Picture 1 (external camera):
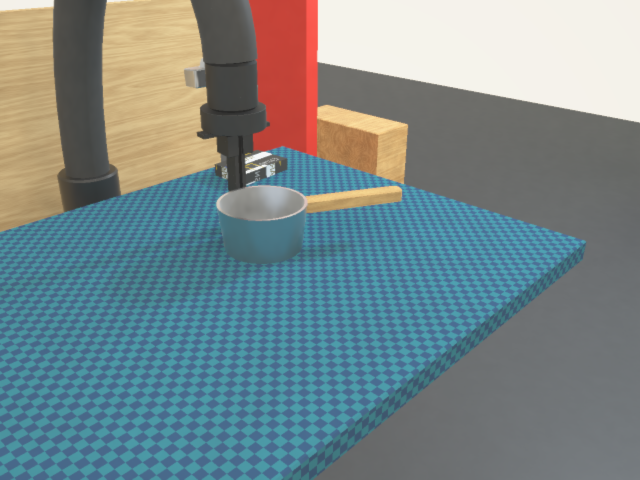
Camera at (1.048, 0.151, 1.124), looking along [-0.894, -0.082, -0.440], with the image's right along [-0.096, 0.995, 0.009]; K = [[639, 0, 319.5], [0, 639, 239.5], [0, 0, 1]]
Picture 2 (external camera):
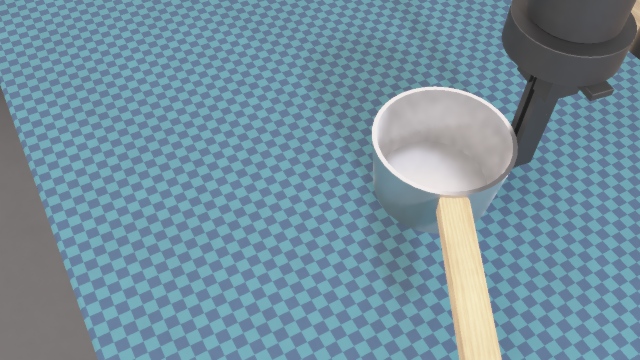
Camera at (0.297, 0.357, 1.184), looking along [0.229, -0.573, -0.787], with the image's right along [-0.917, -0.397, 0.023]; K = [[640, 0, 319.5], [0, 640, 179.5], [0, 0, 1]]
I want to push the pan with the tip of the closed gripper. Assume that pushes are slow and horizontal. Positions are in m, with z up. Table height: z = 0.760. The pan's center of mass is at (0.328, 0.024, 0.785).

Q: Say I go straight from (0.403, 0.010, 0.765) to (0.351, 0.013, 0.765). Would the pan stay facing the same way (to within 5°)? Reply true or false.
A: false
